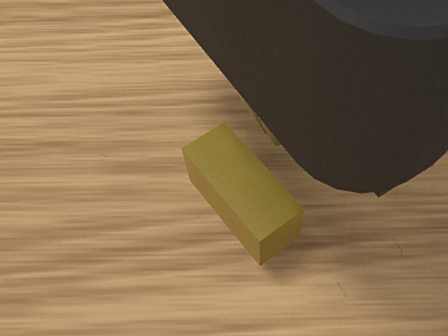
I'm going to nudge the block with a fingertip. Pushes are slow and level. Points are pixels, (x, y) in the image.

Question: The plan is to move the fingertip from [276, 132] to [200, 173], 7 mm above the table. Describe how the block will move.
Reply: It slides, and turns counterclockwise by about 50° (seen from above).
